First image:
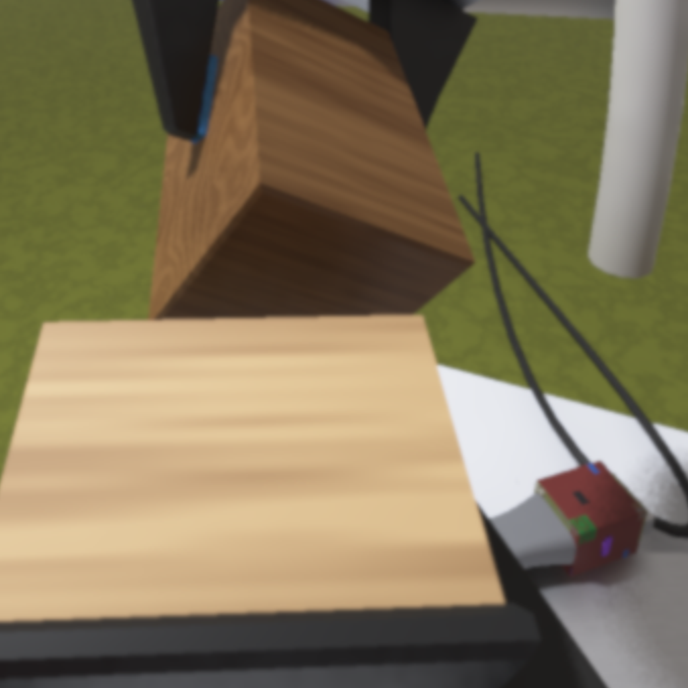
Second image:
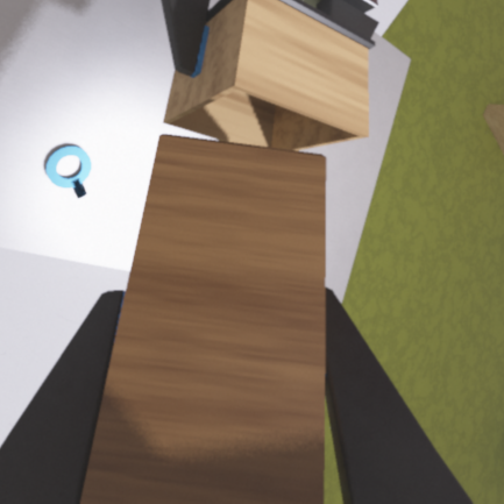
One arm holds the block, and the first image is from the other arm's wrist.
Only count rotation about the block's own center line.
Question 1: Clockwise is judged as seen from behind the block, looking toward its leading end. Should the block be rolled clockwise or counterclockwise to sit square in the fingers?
Counterclockwise
